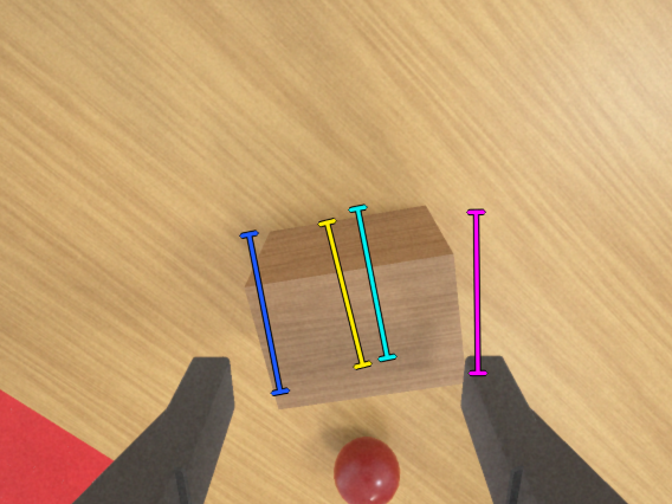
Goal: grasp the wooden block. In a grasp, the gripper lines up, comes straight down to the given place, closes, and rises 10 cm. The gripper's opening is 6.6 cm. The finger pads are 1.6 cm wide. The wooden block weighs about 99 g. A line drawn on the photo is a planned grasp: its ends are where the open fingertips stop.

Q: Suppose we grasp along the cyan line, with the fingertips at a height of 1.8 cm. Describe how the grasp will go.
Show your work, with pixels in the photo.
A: Open fingertips: [357, 208] and [387, 357]
Way in: clear.
The fingers overlap it by 3.5 cm from their tips.
Width at the pads: 4.7 cm
Once gripped, the pads press on it head-on.
Weight: about 99 g
Center of mass: [357, 299], 0.6 cm horizontally from the middle of where it's gripped
The pads can hold that.
Answer: It's held firmly, and lifts cleanly.
